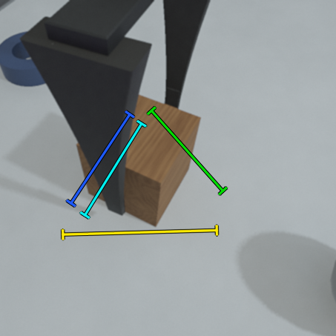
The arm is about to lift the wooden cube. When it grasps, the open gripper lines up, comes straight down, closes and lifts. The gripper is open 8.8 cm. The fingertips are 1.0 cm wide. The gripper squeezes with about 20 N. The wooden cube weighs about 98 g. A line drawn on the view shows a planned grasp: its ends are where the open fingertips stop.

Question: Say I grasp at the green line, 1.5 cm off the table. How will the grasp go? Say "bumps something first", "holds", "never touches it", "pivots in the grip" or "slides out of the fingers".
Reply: slides out of the fingers
